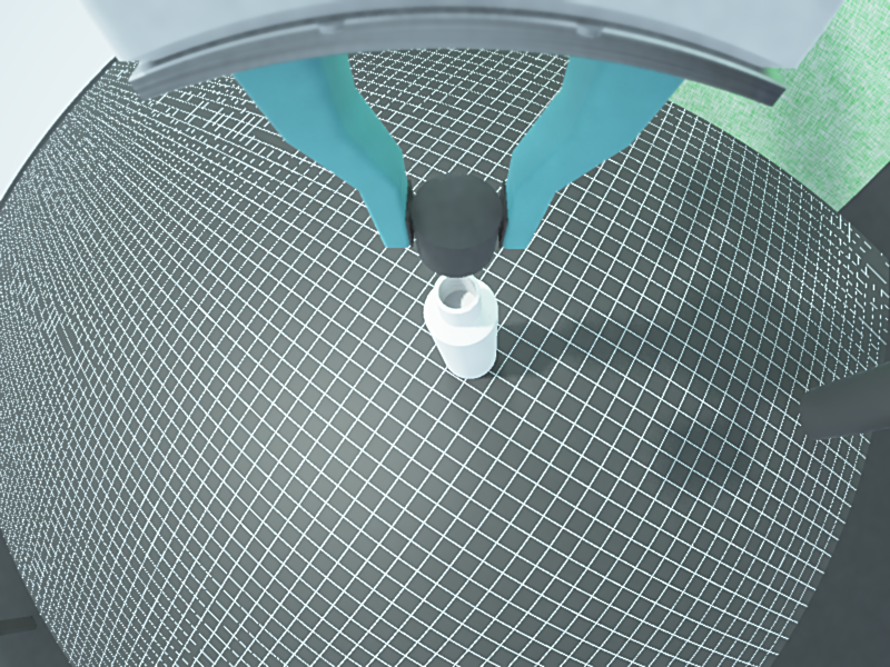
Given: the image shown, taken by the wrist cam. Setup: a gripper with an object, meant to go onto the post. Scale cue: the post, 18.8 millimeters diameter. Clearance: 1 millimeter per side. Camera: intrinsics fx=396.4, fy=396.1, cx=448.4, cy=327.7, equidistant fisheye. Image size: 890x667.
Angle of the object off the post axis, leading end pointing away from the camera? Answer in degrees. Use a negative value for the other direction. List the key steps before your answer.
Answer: If it were straight, the object would be seen about 31° from end-on
It's seen about 28° from end-on
Its rear end leans 31 - 28 = 3° nearer to the camera, so its leading end points further from the camera
Answer: 3
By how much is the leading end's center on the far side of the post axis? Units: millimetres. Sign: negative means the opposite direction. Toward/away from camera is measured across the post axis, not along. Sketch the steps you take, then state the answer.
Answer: Leading end at [455, 242], post at [456, 291]
Gap along the axis ≈ 33.2 mm
Pushed straight on, it lands at [463, 284]
Its miss has a component of 5.7 px further from the camera
Scale that way ≈ 2.28 px/mm
Offset = 5.7 / 2.28 = 2.5 mm
Answer: 2.5
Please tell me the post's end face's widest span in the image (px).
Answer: 47
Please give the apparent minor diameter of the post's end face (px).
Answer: 43
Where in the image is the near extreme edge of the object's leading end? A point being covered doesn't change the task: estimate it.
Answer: [462, 278]
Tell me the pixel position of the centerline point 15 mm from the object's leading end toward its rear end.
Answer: [456, 218]
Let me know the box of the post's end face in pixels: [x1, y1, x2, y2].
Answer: [433, 270, 480, 313]
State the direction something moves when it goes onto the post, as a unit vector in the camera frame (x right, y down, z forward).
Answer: [0.10, 0.31, 0.95]
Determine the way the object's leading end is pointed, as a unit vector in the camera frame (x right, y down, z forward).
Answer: [0.01, 0.26, 0.97]
